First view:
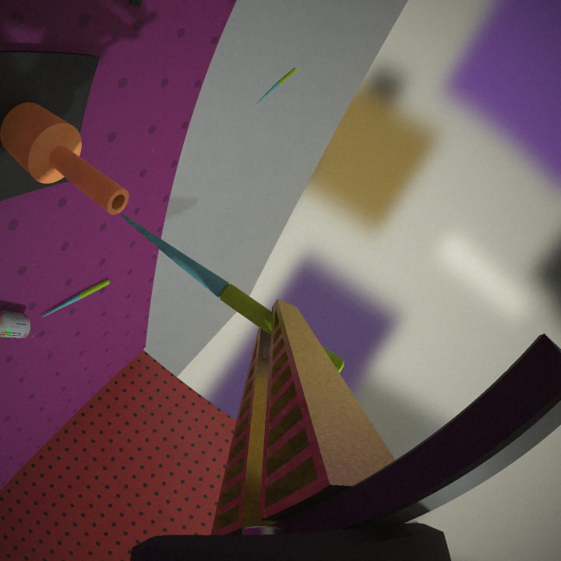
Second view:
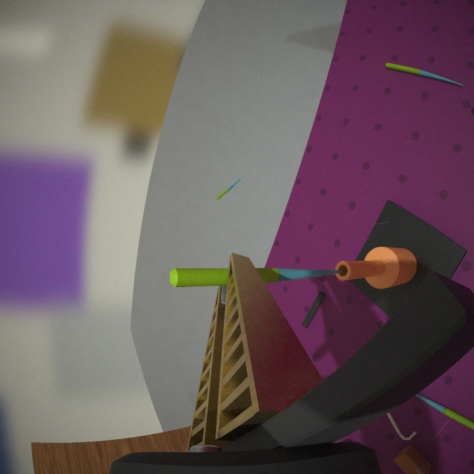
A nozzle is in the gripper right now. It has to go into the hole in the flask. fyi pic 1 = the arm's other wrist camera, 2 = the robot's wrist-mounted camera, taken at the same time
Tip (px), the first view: [122, 215]
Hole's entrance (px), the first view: [118, 202]
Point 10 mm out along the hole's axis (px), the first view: [133, 213]
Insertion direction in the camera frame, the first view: [-0.83, -0.56, 0.09]
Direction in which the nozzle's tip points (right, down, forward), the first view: [-0.83, -0.56, 0.09]
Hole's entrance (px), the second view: [342, 270]
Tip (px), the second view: [341, 271]
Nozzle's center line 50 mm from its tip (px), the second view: [278, 275]
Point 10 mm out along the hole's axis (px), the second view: [333, 271]
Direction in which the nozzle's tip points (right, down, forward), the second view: [0.84, 0.06, 0.54]
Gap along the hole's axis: 6.4 mm
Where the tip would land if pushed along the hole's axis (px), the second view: [347, 270]
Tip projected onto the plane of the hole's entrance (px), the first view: [112, 207]
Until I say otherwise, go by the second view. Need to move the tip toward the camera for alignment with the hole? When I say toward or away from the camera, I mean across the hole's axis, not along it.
No
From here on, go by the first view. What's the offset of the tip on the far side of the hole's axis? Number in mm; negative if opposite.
-0.9
